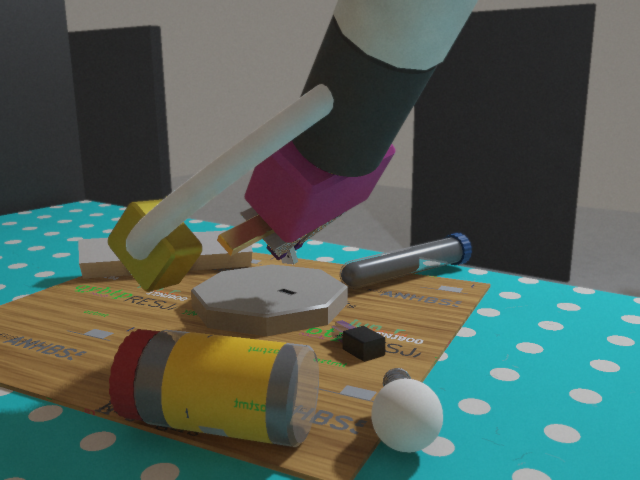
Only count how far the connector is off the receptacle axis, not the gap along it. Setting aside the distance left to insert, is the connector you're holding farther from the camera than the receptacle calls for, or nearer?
Nearer
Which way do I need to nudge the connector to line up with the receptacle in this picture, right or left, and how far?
Left, 2.6 mm
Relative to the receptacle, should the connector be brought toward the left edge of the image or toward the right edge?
It should be brought toward the left edge.
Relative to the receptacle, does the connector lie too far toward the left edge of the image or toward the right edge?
It lies too far toward the right edge.
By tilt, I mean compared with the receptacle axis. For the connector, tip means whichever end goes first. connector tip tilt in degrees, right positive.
15
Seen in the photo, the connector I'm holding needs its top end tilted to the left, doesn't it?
No
